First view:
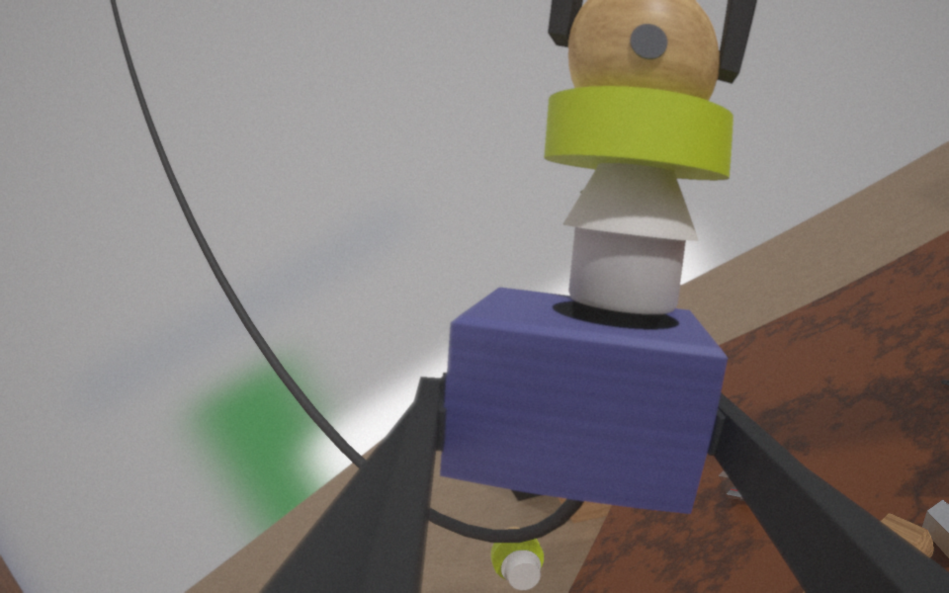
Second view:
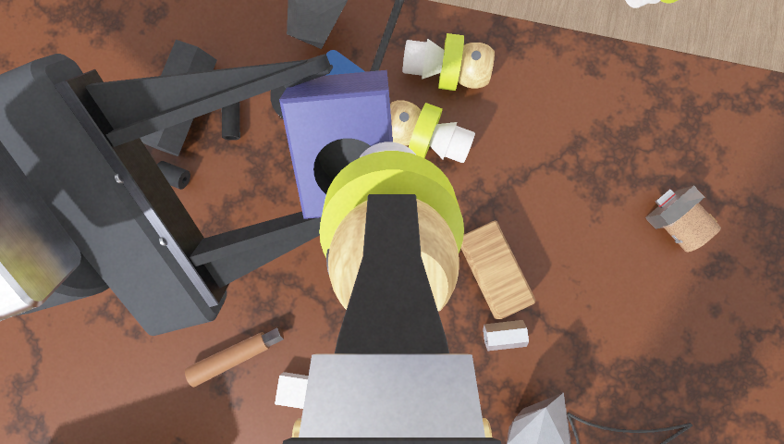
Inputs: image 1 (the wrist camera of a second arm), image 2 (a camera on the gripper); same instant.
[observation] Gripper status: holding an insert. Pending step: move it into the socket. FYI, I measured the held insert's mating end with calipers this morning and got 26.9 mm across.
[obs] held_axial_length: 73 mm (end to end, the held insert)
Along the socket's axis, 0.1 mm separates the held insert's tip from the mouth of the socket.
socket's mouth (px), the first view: (615,313)
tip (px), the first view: (622,302)
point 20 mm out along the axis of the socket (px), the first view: (626,220)
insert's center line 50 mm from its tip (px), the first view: (641,95)
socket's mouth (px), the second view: (348,171)
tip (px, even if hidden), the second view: (388,172)
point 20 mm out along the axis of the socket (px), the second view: (346,194)
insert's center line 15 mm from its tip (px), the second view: (389,189)
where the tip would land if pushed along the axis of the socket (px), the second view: (388,172)
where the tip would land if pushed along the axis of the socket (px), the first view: (622,302)

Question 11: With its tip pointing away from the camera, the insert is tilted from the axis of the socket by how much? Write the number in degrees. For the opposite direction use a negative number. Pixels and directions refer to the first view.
0

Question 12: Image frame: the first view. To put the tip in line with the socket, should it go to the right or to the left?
left

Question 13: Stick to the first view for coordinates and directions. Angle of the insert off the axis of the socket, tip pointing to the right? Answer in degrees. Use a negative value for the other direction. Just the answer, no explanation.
0

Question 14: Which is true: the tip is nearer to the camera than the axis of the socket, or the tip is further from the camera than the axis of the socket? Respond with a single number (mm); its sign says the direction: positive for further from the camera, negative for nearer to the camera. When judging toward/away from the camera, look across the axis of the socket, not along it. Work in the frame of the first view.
16

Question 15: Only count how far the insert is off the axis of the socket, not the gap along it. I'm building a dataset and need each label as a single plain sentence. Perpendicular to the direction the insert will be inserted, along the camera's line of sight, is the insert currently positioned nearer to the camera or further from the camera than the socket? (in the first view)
It is positioned further from the camera.
